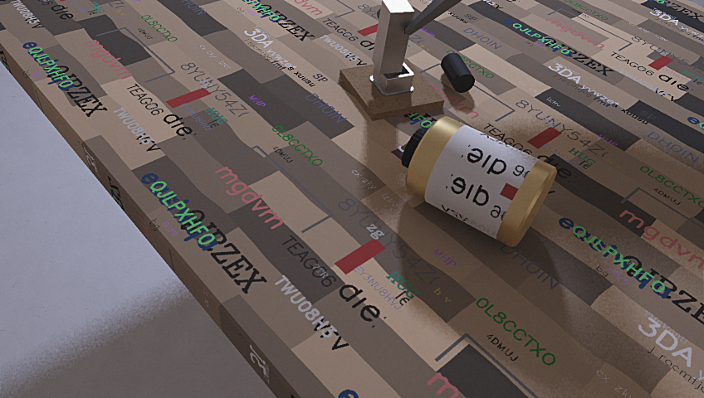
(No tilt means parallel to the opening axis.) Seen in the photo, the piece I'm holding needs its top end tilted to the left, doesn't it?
Yes

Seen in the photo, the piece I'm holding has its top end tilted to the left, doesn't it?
No

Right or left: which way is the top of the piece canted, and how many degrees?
Right, 2 degrees

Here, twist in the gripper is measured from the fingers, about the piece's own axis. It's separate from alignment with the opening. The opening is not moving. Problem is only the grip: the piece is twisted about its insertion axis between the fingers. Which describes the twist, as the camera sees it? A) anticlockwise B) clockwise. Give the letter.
B

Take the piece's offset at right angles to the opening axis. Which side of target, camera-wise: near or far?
Near.

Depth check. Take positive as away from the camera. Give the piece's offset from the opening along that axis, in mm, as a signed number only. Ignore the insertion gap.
-3.9

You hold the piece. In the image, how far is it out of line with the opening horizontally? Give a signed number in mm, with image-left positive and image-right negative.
+7.0 mm

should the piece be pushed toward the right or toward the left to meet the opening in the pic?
toward the right

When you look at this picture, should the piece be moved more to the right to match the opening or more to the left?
right

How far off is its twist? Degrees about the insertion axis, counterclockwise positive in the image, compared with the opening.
-7

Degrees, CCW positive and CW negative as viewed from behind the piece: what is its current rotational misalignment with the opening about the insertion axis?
-7°

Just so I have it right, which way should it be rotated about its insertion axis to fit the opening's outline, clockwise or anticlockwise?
Anticlockwise
